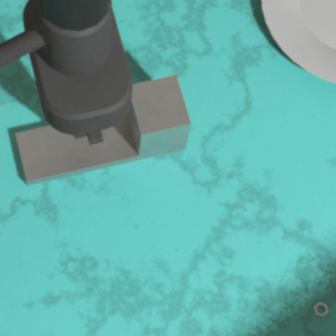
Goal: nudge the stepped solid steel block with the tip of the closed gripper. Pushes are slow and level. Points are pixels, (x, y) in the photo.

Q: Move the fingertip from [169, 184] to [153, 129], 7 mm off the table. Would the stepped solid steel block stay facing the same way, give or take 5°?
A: No

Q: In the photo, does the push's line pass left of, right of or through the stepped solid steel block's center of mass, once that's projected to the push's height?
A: Right of it

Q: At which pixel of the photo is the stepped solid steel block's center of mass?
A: [132, 127]

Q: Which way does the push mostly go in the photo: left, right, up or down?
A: up
